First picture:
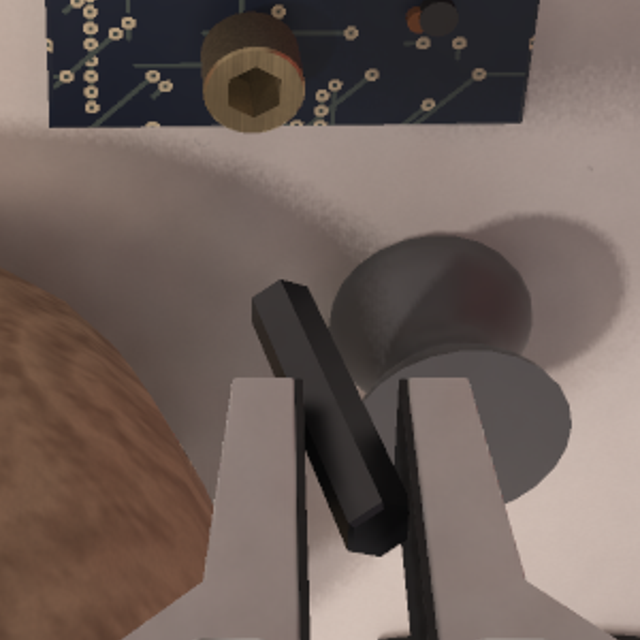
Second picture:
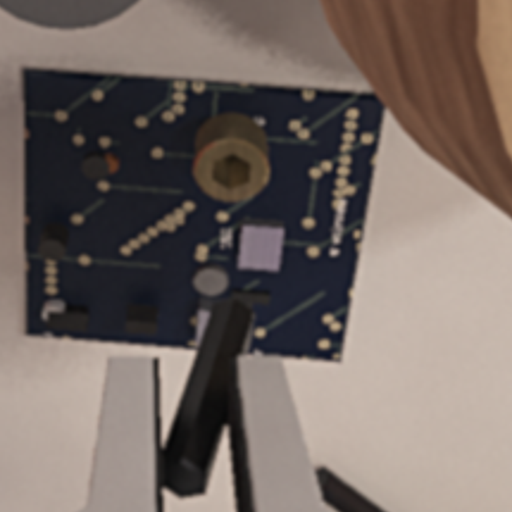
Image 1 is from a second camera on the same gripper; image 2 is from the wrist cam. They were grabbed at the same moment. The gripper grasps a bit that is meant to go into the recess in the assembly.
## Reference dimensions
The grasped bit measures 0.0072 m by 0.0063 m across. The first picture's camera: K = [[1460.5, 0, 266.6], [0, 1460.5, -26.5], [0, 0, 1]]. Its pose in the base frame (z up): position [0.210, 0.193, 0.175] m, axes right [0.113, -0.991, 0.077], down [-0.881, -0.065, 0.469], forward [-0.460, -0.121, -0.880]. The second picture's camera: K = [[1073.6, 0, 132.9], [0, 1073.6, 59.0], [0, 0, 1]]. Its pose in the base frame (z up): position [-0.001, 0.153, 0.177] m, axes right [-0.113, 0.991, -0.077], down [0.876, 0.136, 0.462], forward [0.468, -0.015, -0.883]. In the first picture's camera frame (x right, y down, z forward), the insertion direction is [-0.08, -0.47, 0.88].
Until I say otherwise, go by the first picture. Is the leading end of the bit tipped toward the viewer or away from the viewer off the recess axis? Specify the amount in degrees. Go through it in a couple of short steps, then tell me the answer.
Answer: If it were straight, the bit would be seen about 41° from end-on
It's seen about 44° from end-on
Its rear end leans 44 - 41 = 3° away from the viewer, so its leading end points toward the viewer
Answer: Toward, 3°

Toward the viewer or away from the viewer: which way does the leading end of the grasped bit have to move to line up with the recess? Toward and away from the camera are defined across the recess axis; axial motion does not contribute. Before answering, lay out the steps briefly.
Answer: The first picture: leading end at (278, 302), recess at (254, 92)
The second picture: leading end at (233, 315), recess at (231, 171)
Let g be the gap along the axis, d the offset away from the first picture's camera, and s the offset to the right in the first picture
s ≈ -0.3 mm
In the first picture it looks 22.9 mm out along the axis: 0.54 g + 0.84 d = 22.9
In the second picture it looks 21.3 mm out along the axis: 0.55 g - 0.83 d + 0.04 s = 21.3
Solving: g = 40.6 mm, d = 1.2 mm
Answer: Toward

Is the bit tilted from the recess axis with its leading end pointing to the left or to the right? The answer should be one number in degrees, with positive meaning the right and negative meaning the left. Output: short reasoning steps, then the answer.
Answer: Leading end at (278, 302)
30 mm back along its center line: (374, 515)
If it were straight, that would be at (306, 523)
The difference has a component of 68.6 px to the right
At about 10.99 px/mm, that's 68.6 / 10.99 = 6.2 mm
Its rear end leans asin(6.2 / 30) = 12° that way, so its leading end points to the left
Answer: -12

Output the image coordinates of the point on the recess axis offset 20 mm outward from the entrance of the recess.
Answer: (266, 182)

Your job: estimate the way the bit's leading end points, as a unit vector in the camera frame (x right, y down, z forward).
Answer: [-0.28, -0.46, 0.84]

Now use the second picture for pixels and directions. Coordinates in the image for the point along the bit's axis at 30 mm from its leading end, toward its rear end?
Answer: (184, 468)

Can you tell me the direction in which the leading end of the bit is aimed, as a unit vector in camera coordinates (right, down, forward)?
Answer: [0.28, -0.44, 0.85]

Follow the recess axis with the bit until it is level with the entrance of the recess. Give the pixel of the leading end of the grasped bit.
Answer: (232, 166)

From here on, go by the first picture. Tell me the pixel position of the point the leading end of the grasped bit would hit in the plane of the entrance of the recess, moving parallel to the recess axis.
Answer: (253, 100)

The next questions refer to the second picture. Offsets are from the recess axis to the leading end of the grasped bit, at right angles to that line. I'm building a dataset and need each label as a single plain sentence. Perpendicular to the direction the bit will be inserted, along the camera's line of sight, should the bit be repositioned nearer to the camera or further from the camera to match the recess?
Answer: It should be repositioned further from the camera.

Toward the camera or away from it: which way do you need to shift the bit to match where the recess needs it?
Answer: Away
